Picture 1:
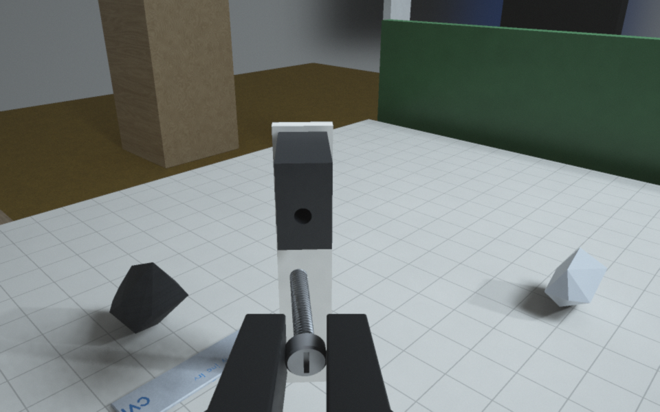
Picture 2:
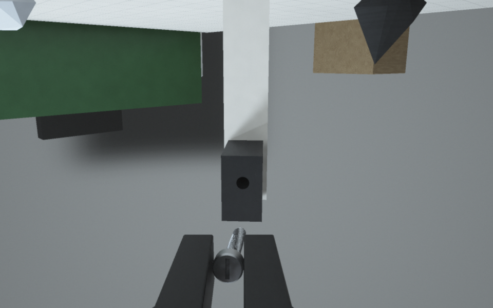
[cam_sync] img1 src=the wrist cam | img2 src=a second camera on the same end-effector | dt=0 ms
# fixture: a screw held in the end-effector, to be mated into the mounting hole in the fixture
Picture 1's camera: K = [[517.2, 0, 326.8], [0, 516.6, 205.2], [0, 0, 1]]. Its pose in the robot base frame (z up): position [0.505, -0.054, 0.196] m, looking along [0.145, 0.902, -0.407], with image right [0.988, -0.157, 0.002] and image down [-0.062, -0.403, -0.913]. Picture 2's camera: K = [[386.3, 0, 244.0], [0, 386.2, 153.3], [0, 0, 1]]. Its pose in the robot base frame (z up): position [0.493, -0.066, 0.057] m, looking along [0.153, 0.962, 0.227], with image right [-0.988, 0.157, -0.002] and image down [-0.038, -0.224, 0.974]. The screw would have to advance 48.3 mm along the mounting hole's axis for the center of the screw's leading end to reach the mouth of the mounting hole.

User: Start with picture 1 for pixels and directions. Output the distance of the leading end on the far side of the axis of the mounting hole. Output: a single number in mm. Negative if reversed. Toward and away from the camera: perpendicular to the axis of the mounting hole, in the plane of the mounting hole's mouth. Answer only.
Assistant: -5
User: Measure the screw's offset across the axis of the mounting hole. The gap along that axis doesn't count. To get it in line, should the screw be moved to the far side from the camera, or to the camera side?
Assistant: To the far side from the camera, 5 mm.
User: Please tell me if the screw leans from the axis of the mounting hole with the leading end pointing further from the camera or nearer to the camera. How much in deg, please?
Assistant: nearer, 6 degrees
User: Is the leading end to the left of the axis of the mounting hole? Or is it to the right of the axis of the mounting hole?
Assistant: left
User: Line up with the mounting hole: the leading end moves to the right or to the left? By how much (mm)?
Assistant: right, 2 mm
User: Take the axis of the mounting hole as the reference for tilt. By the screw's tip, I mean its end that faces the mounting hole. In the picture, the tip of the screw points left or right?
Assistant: left
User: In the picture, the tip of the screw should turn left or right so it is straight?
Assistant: right
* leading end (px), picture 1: (298, 275)
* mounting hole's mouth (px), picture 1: (302, 216)
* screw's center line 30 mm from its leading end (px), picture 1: (305, 356)
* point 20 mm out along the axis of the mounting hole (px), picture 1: (303, 242)
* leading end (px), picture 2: (239, 233)
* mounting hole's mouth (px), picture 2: (242, 183)
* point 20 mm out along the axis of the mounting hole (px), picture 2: (240, 196)
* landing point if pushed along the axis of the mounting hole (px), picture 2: (245, 192)
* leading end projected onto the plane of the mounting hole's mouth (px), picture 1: (298, 204)
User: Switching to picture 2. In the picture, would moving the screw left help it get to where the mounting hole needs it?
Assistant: Yes
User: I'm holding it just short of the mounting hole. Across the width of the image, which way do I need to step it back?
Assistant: To the left.
